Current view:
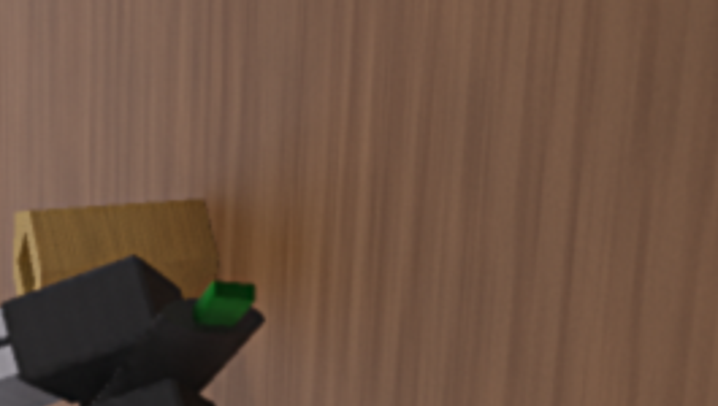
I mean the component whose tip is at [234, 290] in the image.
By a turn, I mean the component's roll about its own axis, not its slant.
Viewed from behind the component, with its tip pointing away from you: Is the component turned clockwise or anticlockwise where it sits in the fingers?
anticlockwise
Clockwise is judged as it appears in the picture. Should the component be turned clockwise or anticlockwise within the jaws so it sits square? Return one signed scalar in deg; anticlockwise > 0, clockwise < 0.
16
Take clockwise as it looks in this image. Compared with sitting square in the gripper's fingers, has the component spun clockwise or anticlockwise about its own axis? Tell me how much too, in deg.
clockwise, 16°
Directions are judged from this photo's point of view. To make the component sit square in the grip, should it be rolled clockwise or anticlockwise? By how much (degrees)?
anticlockwise, 16°
